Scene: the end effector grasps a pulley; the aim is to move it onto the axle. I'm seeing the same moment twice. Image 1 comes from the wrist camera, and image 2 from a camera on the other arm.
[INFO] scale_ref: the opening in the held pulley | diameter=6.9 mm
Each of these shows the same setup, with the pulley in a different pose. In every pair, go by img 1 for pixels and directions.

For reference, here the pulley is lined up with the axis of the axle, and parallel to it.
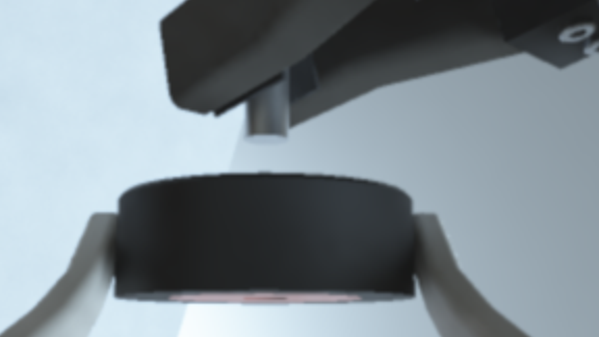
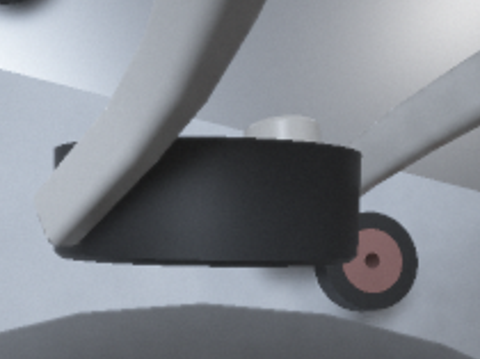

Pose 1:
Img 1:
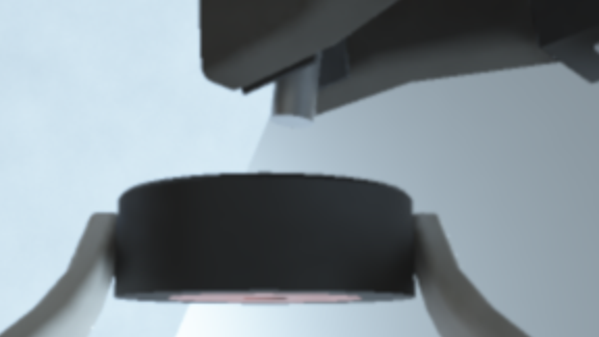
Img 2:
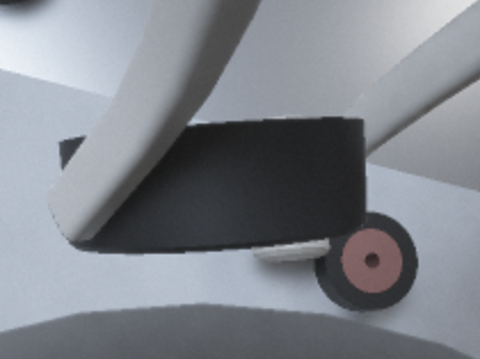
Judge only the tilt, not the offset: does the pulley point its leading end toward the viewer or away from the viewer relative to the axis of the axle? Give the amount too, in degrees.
Toward, 1°

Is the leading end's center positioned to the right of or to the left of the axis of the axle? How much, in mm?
Left, 2.4 mm
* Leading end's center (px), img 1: (265, 197)
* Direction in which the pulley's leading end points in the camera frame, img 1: [0.00, -0.97, 0.24]

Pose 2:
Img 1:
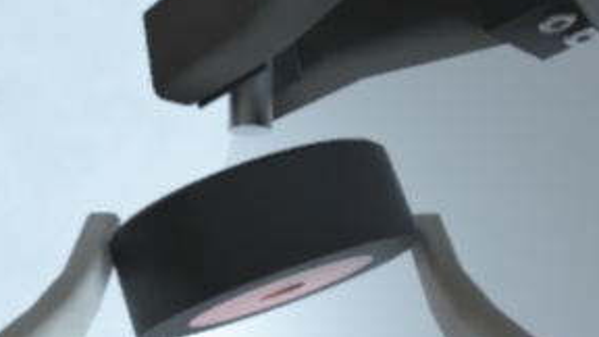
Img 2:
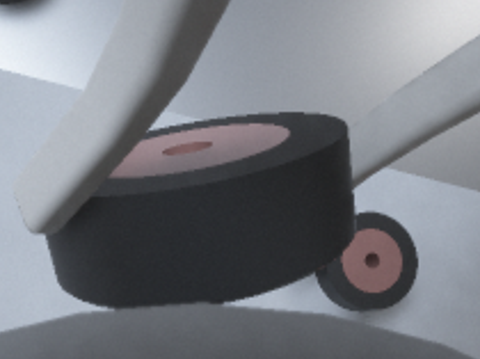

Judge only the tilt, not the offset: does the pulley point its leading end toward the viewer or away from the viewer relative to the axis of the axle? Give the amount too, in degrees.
Away, 4°

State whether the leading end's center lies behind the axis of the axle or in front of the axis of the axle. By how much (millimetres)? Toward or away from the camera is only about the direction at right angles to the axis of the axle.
Behind, 0.1 mm

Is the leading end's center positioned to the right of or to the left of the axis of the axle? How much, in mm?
0.0 mm
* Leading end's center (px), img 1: (248, 197)
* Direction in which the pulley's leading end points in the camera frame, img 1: [-0.34, -0.90, 0.28]
